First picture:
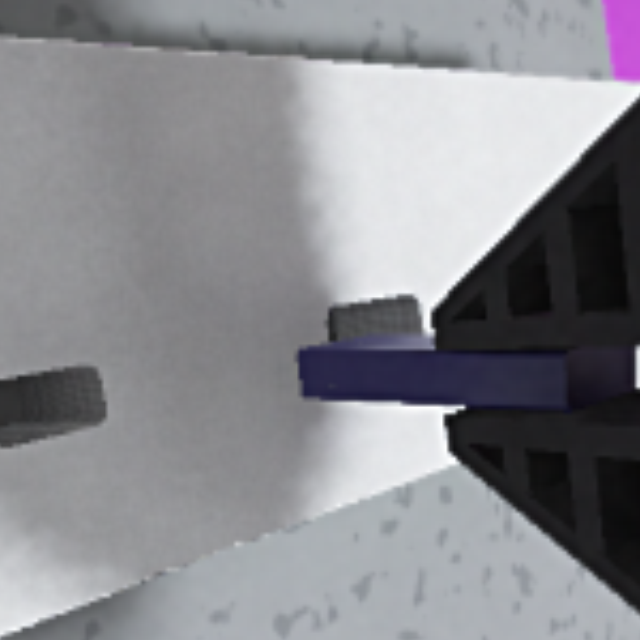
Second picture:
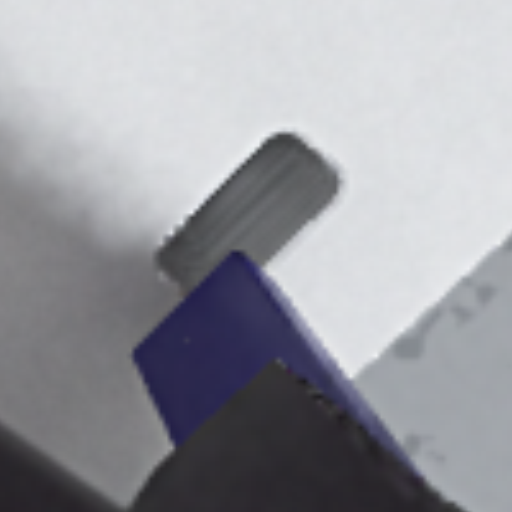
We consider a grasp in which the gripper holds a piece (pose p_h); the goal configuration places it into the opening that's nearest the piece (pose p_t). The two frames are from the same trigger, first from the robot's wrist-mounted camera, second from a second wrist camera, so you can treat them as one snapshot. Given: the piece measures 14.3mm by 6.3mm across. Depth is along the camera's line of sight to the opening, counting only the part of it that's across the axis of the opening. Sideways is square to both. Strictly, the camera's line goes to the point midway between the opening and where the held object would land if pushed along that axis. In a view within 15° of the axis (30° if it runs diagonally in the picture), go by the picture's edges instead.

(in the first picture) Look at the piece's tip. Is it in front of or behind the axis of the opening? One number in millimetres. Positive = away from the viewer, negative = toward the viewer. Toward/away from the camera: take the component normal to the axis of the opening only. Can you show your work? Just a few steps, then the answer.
The first picture: leading end at (341, 365), opening at (381, 333)
The second picture: leading end at (202, 319), opening at (249, 224)
Let g be the gap along the axis, d the offset away from the first picture's camera, and s the offset downward in the first picture
s ≈ 3.8 mm
In the first picture it looks -5.4 mm out along the axis: 0.7 g + 0.72 d - 0.01 s = -5.4
In the second picture it looks -8.3 mm across the axis (right is positive): 0.99 d + 0.14 s = -8.3
Solving: g = 1.5 mm, d = -8.9 mm
Answer: -8.9

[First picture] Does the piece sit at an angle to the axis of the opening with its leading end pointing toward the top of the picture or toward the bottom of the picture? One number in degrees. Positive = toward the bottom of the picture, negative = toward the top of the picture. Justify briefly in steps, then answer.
Leading end at (341, 365)
30 mm back along its center line: (539, 370)
If it were straight, that would be at (531, 357)
The difference has a component of 12.8 px toward the bottom of the picture
At about 9.41 px/mm, that's 12.8 / 9.41 = 1.4 mm
Its back end leans asin(1.4 / 30) = 3° that way, so its leading end points toward the top of the picture
Answer: -3

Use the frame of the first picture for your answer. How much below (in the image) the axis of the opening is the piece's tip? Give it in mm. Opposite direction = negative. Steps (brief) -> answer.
Leading end at (341, 365), opening at (381, 333)
Gap along the axis ≈ 1.5 mm
Pushed straight in, it lands at (332, 366)
Its miss has a component of 29.5 px toward the bottom of the picture
Scale that way ≈ 7.75 px/mm
Offset = 29.5 / 7.75 = 3.8 mm
Answer: 3.8
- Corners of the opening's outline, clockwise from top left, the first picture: (327, 307), (421, 291), (430, 357), (339, 380)
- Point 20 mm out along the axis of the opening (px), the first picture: (498, 325)
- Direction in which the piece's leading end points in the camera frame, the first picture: [-0.79, -0.04, 0.61]
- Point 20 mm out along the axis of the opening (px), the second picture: (318, 330)
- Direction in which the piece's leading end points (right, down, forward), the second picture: [-0.16, -0.49, 0.86]
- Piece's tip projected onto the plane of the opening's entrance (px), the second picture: (199, 311)
